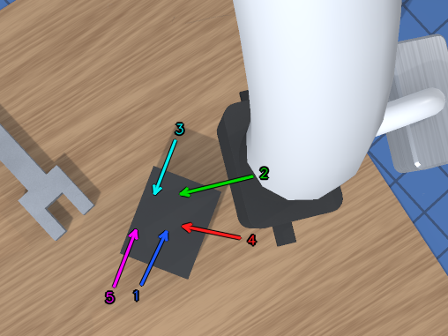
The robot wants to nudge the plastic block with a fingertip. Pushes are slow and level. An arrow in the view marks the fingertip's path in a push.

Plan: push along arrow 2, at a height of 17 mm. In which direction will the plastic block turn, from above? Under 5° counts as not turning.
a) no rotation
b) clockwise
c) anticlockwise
c
